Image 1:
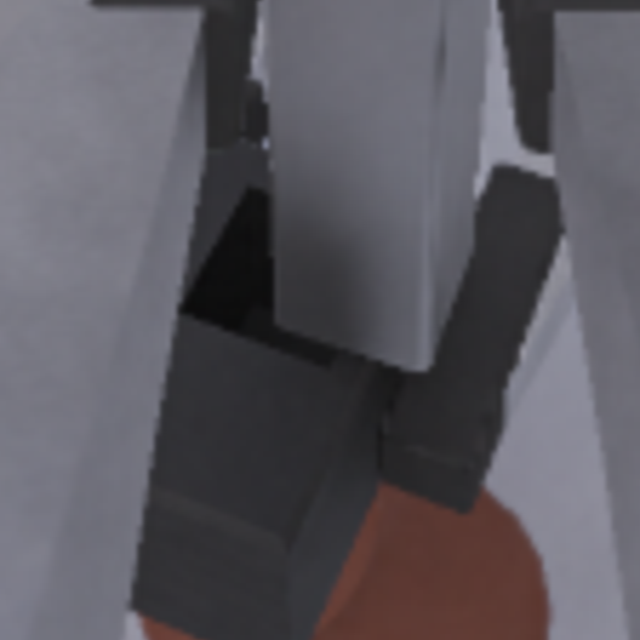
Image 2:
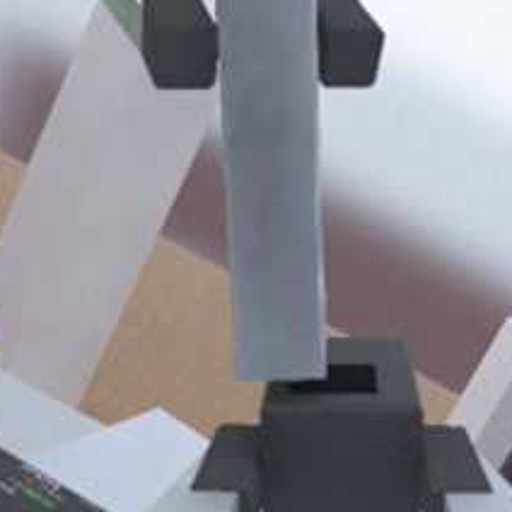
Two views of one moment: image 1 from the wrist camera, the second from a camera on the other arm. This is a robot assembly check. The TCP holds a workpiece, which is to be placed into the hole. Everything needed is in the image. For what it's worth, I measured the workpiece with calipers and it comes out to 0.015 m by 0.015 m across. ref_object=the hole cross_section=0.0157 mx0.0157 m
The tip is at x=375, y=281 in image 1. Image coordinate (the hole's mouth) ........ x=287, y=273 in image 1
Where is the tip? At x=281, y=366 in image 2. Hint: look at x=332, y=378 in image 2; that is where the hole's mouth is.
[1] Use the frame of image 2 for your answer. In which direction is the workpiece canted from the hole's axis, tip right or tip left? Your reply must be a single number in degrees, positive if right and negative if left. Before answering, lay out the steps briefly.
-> Tip at x=281, y=366
50 mm back along its center line: x=268, y=61
If it were straight, that would be at x=276, y=60
The difference has a component of 8.0 px left
At about 6.4 px/mm, that's 8.0 / 6.4 = 1.2 mm
Its back end leans asin(1.2 / 50) = 1° that way, so its tip points right
Answer: 1
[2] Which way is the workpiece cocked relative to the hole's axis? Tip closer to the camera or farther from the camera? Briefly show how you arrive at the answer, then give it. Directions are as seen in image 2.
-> If it were straight, the workpiece would be seen about 71° from end-on
It's seen about 73° from end-on
Its back end leans 73 - 71 = 2° farther from the camera, so its tip points closer to the camera
Answer: Closer
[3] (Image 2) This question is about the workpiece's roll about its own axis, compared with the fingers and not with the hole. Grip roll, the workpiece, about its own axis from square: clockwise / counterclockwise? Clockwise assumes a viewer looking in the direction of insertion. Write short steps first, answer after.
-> Across its tip, its midline runs from x=237, y=368 to x=325, y=365
Square in the fingers, that would run from x=239, y=372 to x=322, y=361
So it's rolled about 19° clockwise
Answer: Clockwise
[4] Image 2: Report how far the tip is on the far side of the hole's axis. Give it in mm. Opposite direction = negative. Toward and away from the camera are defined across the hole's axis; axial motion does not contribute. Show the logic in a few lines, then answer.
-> Image 2: tip at x=281, y=366, hole at x=332, y=378
Image 1: tip at x=375, y=281, hole at x=287, y=273
Let g be the gap along the axis, d the offset away from image 2's camera, and s the offset to the right in image 2
s ≈ -8.7 mm
In image 2 it looks 1.9 mm out along the axis: 0.94 g + 0.33 d + 0.01 s = 1.9
In image 1 it looks -1.2 mm out along the axis: 0.57 g - 0.75 d + 0.34 s = -1.2
Solving: g = 2.3 mm, d = -0.6 mm
Answer: -0.6
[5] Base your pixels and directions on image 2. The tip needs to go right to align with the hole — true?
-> Yes
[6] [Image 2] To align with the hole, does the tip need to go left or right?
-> Right
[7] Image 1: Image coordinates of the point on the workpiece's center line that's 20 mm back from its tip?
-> x=378, y=153
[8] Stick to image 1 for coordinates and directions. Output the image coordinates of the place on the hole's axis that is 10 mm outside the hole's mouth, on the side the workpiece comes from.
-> x=284, y=209
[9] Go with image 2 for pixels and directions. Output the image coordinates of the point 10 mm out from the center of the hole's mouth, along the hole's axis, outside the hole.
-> x=332, y=322
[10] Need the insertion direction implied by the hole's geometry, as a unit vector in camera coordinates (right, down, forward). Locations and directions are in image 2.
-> [0.00, 0.96, 0.29]
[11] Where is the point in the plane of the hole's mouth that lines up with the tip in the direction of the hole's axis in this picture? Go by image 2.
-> x=281, y=379
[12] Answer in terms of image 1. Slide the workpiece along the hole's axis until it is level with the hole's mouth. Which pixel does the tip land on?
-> x=375, y=296
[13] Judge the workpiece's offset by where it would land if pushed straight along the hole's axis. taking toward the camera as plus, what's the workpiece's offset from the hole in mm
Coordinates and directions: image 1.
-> +2.8 mm
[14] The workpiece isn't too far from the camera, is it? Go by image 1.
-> No, it isn't.
